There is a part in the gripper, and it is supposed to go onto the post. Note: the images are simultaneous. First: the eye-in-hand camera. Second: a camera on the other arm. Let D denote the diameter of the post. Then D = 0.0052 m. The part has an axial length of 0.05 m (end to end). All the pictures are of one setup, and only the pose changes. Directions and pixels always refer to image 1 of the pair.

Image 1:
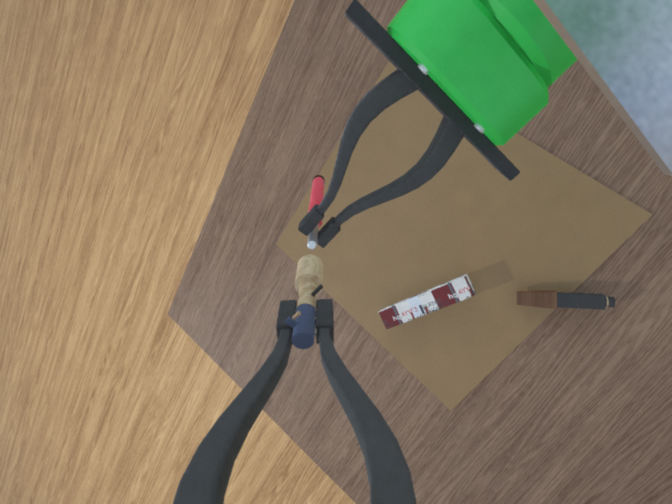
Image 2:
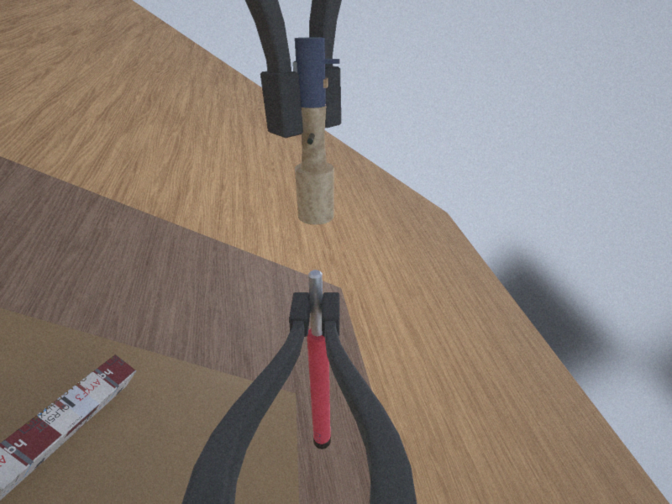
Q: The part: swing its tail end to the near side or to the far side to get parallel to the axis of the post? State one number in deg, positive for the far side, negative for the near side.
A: 0
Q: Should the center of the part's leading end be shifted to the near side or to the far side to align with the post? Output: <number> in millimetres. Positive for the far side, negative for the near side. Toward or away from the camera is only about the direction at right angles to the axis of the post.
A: 3
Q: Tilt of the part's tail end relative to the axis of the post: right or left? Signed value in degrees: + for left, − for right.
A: 0
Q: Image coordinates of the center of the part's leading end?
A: [310, 265]
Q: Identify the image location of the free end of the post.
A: [312, 245]
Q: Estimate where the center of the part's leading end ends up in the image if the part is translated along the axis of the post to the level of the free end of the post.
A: [312, 241]
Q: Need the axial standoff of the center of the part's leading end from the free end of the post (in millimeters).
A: 24 mm

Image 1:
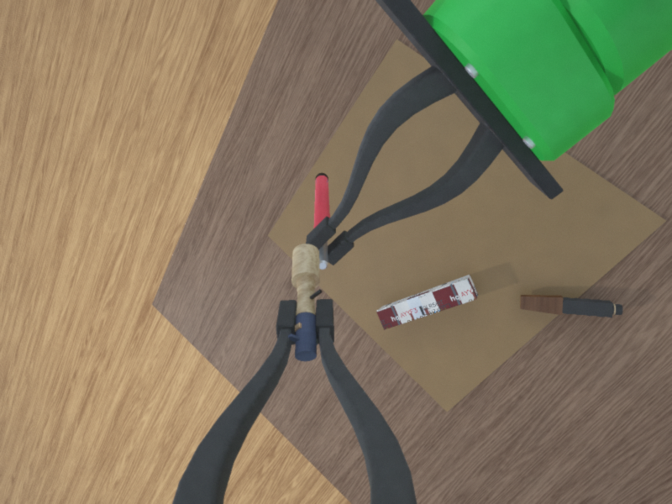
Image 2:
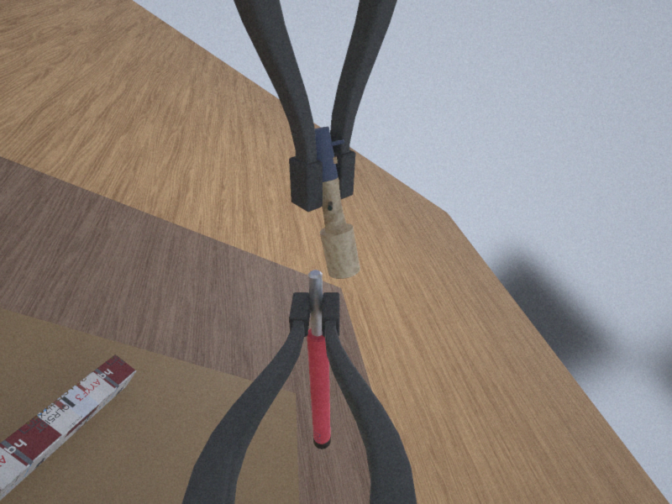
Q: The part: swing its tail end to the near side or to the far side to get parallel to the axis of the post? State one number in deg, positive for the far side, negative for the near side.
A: -14
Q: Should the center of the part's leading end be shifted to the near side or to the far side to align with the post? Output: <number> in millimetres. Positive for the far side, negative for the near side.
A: 8
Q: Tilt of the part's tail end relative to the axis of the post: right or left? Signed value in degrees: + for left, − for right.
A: -2
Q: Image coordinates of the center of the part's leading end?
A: [305, 252]
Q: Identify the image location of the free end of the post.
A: [322, 266]
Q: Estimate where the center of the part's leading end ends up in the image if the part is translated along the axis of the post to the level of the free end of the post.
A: [306, 251]
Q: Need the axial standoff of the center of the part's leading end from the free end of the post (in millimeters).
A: 1 mm

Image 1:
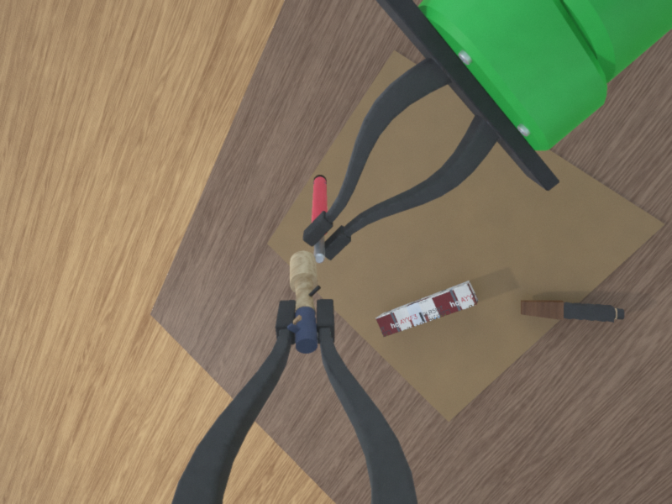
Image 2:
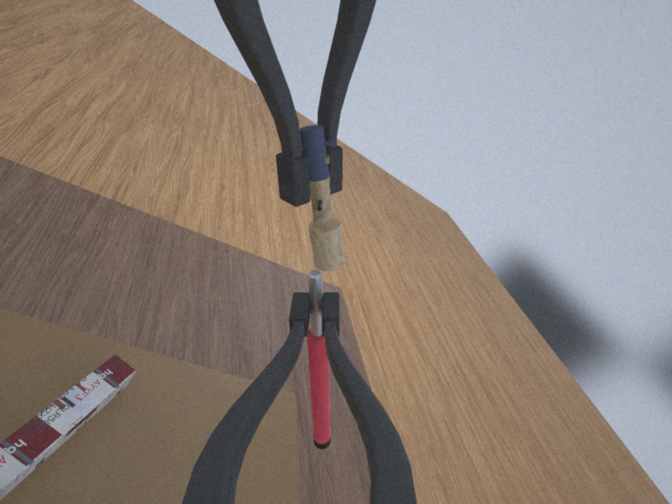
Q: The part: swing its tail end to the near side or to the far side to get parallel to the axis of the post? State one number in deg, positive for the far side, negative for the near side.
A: -4
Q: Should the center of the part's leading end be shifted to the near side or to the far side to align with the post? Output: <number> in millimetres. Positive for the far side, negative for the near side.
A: -1
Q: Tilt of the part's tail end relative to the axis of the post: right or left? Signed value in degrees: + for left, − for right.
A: -4
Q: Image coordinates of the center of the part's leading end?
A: [303, 261]
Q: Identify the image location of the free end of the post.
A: [319, 259]
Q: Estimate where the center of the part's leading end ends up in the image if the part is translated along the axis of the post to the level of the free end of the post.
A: [303, 260]
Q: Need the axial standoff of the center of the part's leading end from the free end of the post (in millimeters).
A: 1 mm
